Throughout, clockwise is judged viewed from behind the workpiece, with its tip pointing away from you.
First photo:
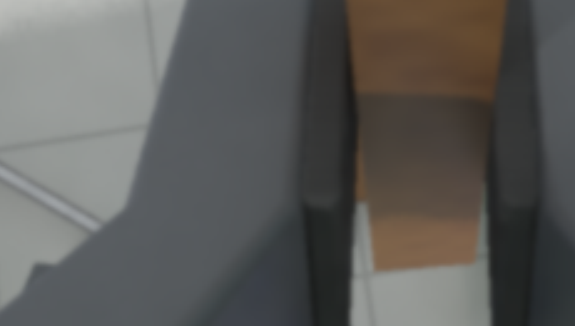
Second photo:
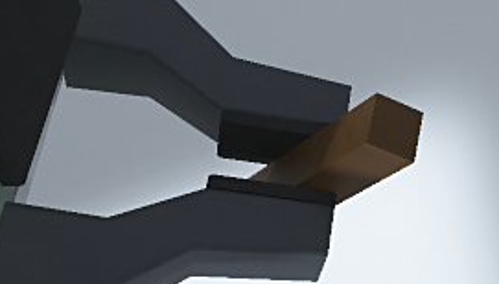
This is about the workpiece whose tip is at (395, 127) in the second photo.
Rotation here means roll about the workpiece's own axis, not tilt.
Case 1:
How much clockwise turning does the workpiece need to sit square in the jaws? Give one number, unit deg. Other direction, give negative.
5

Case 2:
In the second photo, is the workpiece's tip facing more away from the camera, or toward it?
Toward
